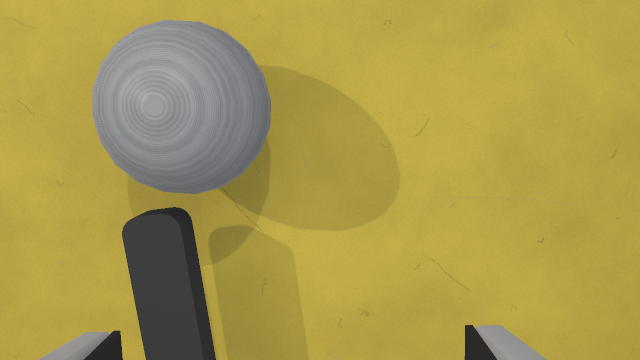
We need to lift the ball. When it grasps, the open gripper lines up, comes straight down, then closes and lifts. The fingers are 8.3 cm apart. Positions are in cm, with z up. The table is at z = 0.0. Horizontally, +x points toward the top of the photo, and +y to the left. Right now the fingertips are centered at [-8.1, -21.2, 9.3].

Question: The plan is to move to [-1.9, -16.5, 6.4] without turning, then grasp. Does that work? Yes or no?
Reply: No
